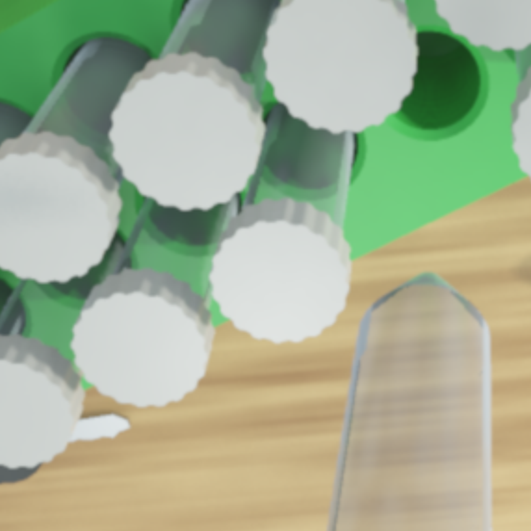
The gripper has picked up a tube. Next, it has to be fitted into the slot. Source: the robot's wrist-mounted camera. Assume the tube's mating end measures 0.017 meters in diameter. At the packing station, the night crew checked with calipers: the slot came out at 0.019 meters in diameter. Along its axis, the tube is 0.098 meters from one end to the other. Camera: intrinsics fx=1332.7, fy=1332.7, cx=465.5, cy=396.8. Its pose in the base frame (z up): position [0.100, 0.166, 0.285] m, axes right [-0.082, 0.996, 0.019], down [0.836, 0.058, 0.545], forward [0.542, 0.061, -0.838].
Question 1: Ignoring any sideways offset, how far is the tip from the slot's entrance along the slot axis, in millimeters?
75.4 mm
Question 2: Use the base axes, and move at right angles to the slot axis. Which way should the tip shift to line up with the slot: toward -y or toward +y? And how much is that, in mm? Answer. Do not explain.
0.2 mm -y
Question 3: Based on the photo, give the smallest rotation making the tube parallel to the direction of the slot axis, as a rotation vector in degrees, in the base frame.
[-2, -1, 0]
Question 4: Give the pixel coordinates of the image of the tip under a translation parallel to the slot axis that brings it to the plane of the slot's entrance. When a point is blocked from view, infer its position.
(429, 90)
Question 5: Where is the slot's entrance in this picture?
(429, 84)
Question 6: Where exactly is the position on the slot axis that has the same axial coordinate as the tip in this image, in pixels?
(427, 277)
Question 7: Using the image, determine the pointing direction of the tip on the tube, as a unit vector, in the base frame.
[-0.01, 0.03, -1.00]
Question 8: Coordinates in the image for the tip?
(428, 285)
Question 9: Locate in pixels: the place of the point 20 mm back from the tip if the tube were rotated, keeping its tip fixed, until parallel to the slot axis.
(427, 362)
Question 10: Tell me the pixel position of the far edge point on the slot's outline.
(428, 133)
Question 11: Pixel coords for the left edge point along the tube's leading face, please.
(412, 285)
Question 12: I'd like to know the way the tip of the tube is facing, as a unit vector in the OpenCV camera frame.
[0.01, -0.55, 0.83]
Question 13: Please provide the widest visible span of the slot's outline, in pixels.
103
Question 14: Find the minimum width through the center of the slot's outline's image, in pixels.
99
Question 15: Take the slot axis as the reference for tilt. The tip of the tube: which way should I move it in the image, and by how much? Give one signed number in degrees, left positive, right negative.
1.8°
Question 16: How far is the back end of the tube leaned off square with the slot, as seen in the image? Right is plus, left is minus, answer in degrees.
-1.8°
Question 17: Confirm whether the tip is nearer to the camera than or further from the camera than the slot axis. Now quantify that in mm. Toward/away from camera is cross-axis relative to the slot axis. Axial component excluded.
1.2 mm further
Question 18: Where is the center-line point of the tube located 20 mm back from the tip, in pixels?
(422, 363)
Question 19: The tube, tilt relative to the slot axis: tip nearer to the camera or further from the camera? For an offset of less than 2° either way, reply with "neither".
neither
